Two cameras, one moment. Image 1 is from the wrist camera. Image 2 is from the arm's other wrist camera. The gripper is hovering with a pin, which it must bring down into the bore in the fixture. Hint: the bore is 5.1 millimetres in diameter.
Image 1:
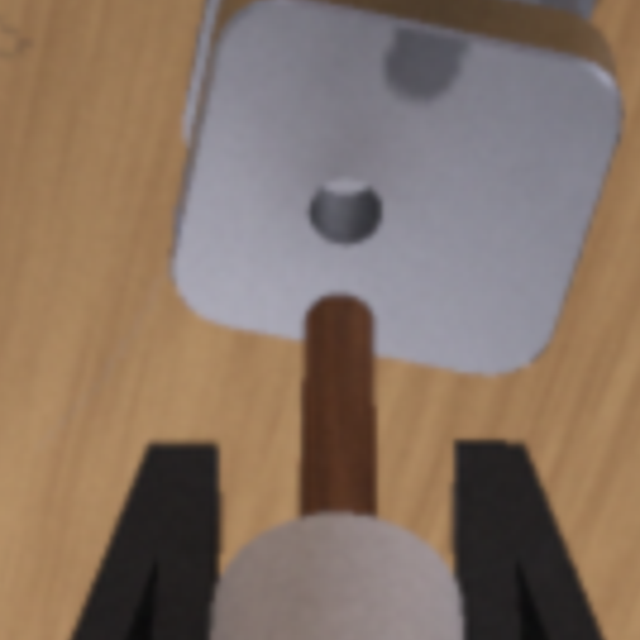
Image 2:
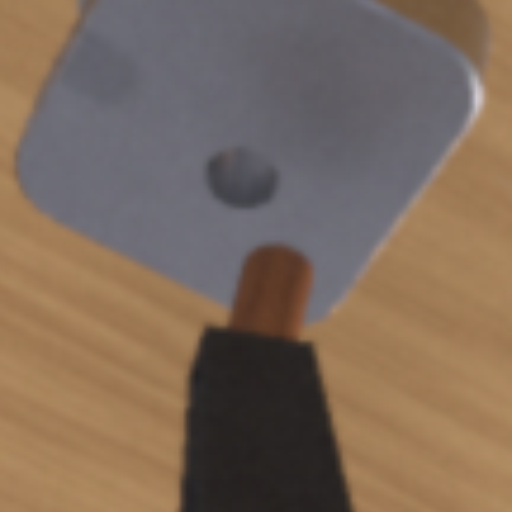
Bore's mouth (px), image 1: (345, 212)
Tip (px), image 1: (339, 323)
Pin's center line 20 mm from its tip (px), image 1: (338, 499)
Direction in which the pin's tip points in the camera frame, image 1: [0.01, -0.62, 0.79]
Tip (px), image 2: (278, 272)
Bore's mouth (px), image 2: (241, 178)
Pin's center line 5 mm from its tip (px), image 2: (266, 320)
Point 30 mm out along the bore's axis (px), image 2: (157, 477)
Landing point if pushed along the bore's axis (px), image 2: (296, 200)
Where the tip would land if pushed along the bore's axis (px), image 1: (338, 263)
